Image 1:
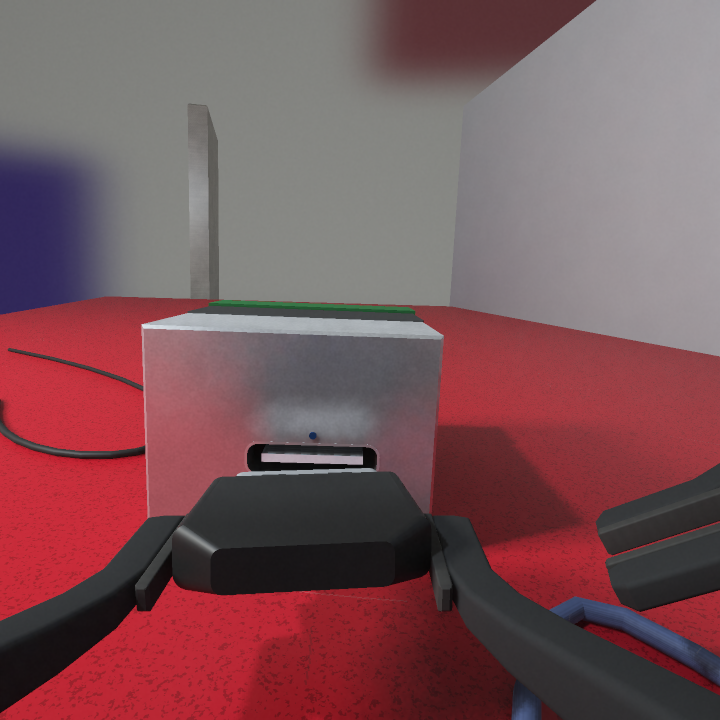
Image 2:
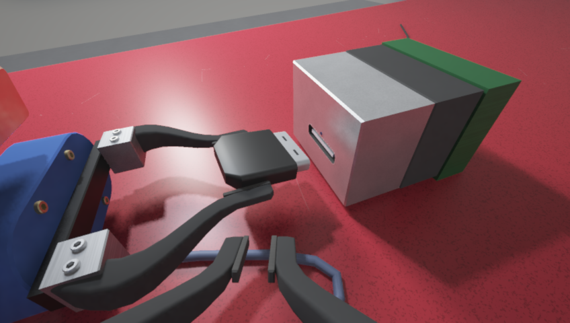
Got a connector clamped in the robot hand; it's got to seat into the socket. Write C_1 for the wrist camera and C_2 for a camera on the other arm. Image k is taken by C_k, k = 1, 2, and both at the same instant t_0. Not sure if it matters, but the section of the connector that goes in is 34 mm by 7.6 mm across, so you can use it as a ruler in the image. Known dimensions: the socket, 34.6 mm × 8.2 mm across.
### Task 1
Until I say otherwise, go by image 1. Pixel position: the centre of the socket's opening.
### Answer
(312, 460)
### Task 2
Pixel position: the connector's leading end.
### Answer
(307, 485)
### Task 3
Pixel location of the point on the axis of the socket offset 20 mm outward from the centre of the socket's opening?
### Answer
(306, 492)
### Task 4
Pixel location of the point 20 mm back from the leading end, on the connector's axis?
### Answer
(306, 513)
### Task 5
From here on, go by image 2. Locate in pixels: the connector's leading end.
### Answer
(295, 149)
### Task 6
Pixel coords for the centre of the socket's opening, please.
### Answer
(320, 142)
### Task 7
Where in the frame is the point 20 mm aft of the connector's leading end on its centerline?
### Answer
(264, 155)
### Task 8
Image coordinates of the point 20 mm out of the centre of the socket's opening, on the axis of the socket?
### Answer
(290, 150)
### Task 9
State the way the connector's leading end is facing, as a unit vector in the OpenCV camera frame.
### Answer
[0.90, -0.18, 0.39]
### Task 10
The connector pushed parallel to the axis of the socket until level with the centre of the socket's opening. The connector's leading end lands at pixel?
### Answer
(320, 142)
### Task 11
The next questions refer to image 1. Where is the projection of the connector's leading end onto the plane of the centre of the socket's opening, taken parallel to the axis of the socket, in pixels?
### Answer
(312, 460)
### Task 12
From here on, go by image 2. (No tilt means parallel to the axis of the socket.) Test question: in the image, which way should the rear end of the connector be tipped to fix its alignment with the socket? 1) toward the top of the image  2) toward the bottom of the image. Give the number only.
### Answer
2
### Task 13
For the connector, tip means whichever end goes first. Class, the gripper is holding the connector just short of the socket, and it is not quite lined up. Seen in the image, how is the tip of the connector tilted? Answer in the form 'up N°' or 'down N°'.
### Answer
down 4°
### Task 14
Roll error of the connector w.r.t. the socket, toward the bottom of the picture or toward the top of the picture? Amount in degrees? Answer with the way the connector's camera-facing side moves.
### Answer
2° up
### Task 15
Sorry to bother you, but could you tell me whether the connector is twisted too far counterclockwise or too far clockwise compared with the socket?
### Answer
Counterclockwise
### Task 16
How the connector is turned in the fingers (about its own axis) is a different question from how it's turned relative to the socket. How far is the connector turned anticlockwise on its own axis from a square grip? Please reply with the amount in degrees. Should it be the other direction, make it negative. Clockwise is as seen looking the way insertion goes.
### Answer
+1
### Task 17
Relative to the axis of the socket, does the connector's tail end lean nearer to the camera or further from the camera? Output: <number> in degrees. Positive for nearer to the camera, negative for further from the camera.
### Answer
+9
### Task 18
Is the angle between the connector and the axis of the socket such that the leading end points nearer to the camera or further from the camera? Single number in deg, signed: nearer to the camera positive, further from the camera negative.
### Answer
-9
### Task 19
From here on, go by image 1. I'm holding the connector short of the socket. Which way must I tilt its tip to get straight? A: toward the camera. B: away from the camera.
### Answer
A
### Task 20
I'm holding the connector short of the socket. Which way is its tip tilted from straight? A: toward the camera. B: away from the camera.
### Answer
B
